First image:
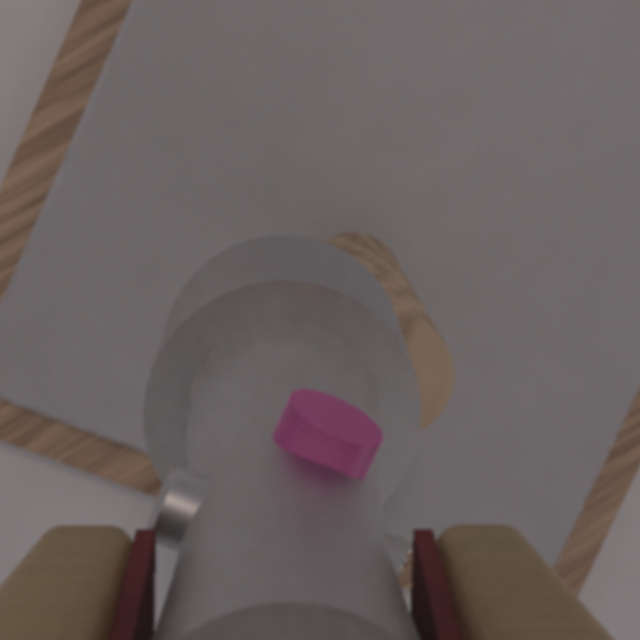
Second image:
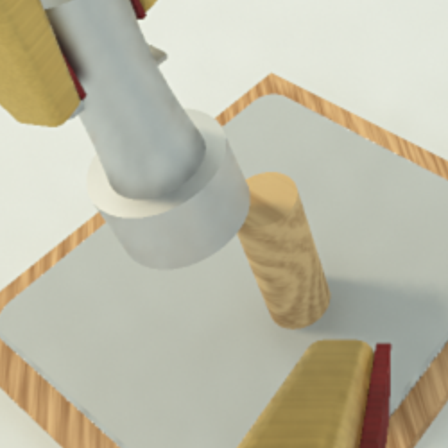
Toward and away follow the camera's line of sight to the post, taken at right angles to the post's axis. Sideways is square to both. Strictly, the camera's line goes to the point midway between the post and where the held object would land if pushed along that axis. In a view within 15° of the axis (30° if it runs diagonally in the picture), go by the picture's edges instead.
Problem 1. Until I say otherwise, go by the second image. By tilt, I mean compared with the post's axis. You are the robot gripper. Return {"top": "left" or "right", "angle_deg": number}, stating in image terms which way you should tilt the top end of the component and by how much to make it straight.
{"top": "right", "angle_deg": 2.4}
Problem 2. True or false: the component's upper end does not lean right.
true
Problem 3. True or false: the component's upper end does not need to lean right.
false
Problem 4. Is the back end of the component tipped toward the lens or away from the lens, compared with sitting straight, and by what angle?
Toward the lens, 2.2°
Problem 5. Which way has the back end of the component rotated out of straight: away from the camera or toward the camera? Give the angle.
Toward the camera, 2.2°
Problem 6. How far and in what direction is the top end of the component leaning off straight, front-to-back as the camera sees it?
2.2° toward the camera
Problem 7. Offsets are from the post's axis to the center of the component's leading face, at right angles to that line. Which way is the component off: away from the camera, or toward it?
toward
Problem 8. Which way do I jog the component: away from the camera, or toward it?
away
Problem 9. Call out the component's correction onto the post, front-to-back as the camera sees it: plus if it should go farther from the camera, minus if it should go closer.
+5.2 mm
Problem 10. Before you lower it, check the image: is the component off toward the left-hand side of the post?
Yes
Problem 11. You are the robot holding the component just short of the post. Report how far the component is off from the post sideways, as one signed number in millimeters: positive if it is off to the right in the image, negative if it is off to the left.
-14.6 mm
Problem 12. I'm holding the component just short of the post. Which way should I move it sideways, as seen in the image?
Right.
